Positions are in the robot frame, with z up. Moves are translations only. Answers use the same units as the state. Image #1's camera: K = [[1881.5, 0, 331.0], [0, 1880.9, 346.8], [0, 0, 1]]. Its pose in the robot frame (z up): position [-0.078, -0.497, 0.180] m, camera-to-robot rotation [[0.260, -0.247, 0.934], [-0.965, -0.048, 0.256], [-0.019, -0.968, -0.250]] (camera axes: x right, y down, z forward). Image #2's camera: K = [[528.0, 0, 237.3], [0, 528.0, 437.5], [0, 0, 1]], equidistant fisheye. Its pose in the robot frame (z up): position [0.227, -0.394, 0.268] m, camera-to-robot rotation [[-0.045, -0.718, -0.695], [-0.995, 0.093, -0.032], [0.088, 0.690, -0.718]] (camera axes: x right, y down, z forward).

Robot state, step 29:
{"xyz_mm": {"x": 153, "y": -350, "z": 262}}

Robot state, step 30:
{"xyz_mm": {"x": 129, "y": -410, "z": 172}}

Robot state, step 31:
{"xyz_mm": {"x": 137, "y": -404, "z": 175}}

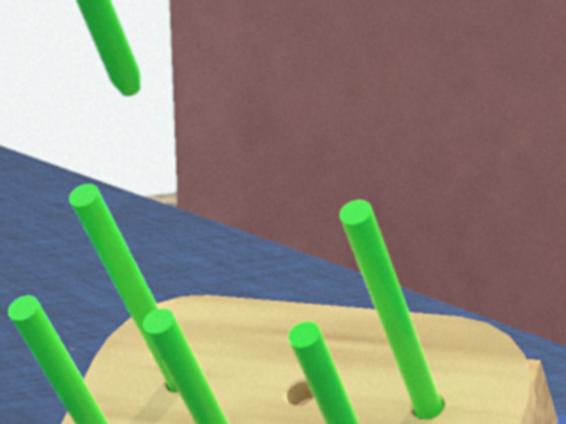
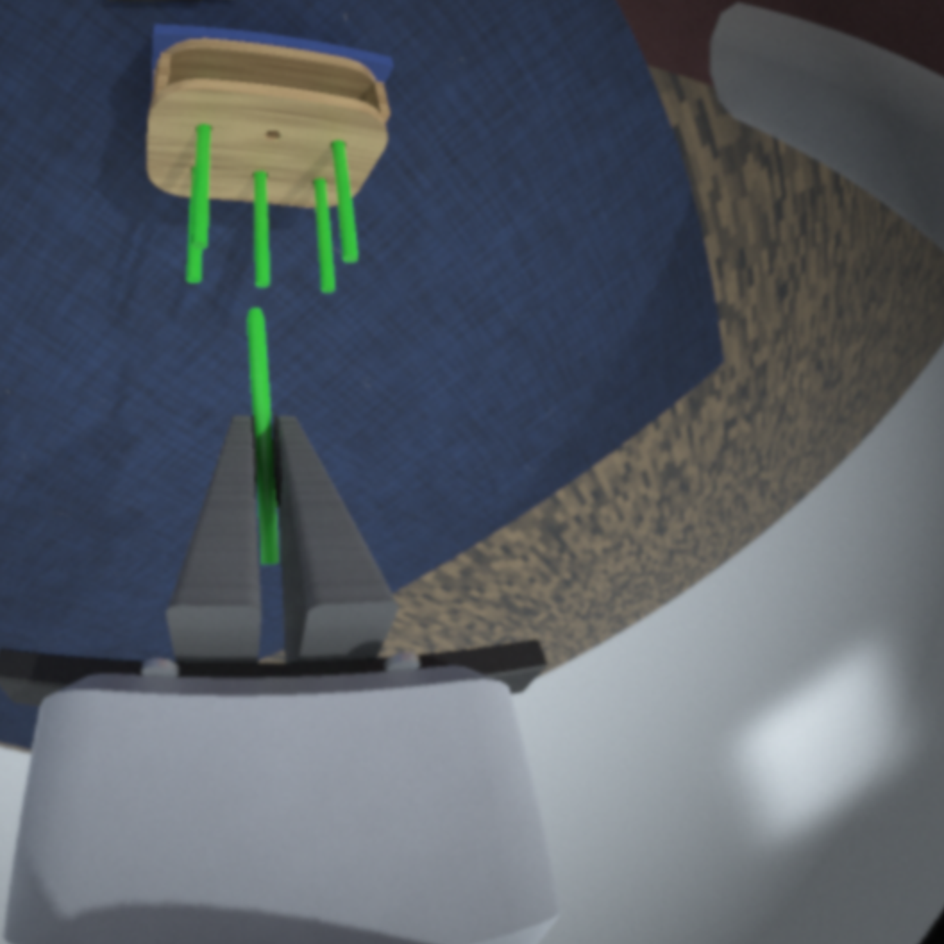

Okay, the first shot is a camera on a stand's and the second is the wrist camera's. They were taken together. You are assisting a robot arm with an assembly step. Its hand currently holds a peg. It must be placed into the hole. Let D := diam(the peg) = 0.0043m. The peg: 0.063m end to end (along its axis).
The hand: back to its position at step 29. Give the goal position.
{"x": 153, "y": -350, "z": 262}
